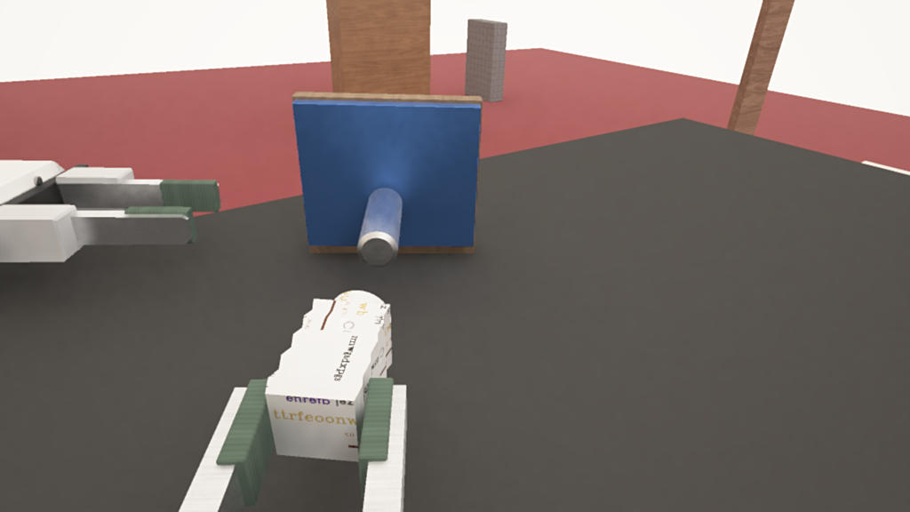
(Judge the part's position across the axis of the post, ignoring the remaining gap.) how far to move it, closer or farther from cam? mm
farther, 0.8 mm

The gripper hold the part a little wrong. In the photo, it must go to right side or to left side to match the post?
Right side

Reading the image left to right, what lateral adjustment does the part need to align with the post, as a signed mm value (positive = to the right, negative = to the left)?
+2.0 mm

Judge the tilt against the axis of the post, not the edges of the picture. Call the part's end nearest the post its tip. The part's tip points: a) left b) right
b

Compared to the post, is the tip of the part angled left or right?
Right.

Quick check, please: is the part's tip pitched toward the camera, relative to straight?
Yes

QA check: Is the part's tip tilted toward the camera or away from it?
The tip is tilted 2° toward the camera.

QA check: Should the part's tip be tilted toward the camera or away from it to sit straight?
The tip should be tilted 2° away from the camera.
